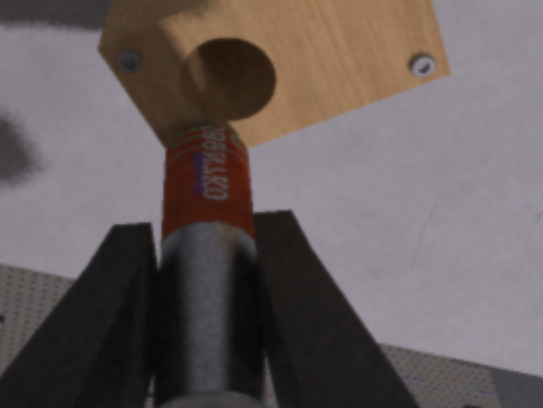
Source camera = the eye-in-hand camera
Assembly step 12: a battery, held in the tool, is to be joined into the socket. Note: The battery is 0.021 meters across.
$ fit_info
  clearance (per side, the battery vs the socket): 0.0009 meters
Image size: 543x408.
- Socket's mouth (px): (228, 81)
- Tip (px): (207, 157)
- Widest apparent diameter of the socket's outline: 97 px
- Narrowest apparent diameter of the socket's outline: 84 px
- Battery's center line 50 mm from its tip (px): (209, 326)
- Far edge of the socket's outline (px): (225, 121)
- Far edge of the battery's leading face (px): (206, 187)
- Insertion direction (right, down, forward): [-0.01, -0.69, 0.73]
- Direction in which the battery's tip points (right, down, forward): [-0.05, -0.73, 0.68]
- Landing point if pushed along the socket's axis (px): (207, 147)

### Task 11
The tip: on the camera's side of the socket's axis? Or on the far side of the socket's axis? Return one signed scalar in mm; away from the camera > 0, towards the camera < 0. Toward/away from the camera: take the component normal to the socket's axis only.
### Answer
20

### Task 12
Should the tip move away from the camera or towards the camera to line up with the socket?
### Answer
Towards

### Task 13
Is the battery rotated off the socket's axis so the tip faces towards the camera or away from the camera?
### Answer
Towards

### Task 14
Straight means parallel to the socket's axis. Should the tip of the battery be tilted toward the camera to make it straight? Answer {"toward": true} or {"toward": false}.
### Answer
{"toward": false}
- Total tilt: 4°
